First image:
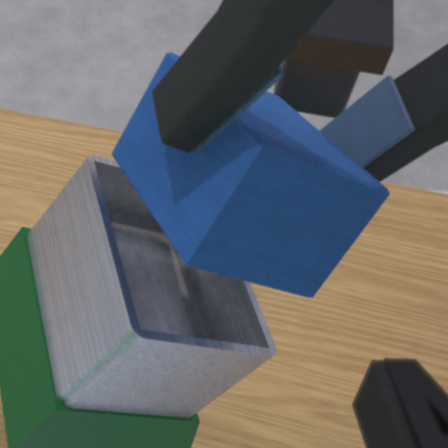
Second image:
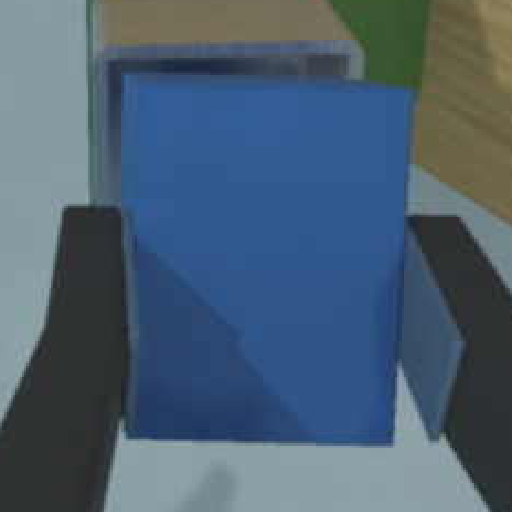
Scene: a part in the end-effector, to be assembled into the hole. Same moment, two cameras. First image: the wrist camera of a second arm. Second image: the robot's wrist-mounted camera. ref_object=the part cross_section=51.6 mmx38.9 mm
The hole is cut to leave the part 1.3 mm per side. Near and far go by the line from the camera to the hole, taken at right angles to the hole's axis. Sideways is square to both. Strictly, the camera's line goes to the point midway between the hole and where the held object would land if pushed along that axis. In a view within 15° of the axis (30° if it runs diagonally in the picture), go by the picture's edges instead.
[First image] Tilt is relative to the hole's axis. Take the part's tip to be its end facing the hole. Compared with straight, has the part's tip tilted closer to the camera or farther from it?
Closer to the camera.
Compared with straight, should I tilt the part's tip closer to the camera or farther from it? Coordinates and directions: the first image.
Farther from the camera.
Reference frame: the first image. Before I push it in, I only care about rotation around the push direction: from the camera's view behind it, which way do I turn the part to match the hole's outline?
Counterclockwise
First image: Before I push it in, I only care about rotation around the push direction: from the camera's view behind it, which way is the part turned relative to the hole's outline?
Clockwise
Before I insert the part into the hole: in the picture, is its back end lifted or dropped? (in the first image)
Lifted
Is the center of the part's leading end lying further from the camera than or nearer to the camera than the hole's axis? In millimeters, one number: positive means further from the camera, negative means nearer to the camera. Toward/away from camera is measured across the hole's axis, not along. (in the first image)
0.4
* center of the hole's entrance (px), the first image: (178, 251)
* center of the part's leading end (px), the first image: (204, 223)
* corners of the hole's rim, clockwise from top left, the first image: (93, 160), (208, 190), (269, 348), (140, 329)
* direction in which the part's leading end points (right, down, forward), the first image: [-0.42, 0.80, 0.42]
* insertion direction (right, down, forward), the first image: [-0.47, 0.60, 0.64]
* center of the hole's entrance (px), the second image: (223, 198)
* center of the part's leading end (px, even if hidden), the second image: (231, 226)
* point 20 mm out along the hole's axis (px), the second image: (238, 253)
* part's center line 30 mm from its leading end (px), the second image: (265, 265)
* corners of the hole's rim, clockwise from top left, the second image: (107, 59), (349, 53), (328, 324), (110, 327)
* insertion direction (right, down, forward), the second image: [0.02, -0.39, 0.92]
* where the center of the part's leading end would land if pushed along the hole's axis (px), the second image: (223, 195)
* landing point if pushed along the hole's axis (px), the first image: (178, 249)
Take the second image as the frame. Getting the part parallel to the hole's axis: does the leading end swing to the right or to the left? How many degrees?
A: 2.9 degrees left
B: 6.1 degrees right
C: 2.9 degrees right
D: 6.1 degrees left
B
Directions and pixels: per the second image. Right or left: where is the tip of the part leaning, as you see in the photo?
left
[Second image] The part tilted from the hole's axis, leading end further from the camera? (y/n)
yes
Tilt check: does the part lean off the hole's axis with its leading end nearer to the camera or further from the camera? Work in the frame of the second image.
further
